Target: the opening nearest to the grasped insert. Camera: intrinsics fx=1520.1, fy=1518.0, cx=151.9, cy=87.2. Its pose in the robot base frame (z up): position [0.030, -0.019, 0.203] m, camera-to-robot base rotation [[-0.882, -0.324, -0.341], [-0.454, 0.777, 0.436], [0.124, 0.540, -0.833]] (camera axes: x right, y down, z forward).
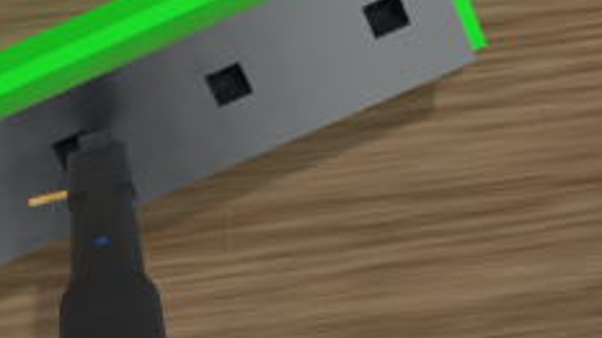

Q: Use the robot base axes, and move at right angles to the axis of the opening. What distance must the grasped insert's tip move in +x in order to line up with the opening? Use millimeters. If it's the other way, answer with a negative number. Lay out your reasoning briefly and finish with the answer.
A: Move right ≈ -3.3 mm, along [-0.88, -0.47, 0.06]
Move away from the camera ≈ 2.1 mm, along [-0.46, 0.88, 0.14]
x: -3.3 × -0.88 + 2.1 × -0.46 = 1.9 mm
=> +1.9
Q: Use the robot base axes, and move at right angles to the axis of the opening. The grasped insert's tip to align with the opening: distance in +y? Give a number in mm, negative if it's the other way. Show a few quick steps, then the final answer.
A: Move right ≈ -3.3 mm, along [-0.88, -0.47, 0.06]
Move away from the camera ≈ 2.1 mm, along [-0.46, 0.88, 0.14]
y: -3.3 × -0.47 + 2.1 × 0.88 = 3.4 mm
=> +3.4
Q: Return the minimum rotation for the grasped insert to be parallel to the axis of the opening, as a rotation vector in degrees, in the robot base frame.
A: [-7, -3, 0]
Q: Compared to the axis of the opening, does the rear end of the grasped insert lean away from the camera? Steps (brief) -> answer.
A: If it were straight, the grasped insert would be seen about 27° from end-on
It's seen about 20° from end-on
Its rear end leans 27 - 20 = 7° towards the camera, so its tip points away from the camera
=> no
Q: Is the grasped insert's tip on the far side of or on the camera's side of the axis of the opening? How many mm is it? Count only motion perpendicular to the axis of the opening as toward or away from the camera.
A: 2.1 mm to the camera's side
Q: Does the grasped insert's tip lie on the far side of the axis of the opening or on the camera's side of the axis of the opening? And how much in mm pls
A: 2.1 mm to the camera's side
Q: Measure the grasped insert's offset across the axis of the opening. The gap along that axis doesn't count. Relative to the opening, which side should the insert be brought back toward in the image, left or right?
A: Left
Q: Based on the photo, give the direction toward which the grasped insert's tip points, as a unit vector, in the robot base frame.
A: [-0.17, 0.21, -0.96]
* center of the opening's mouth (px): (75, 152)
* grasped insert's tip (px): (98, 146)
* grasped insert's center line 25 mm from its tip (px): (102, 210)
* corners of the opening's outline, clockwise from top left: (52, 145), (84, 130), (99, 159), (67, 172)
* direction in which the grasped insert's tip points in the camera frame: [-0.06, -0.30, 0.95]
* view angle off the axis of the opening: 27°
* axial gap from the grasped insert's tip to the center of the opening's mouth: 2.6 mm
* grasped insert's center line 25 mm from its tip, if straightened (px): (103, 232)
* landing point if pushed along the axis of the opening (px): (97, 138)
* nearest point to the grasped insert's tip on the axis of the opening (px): (76, 160)
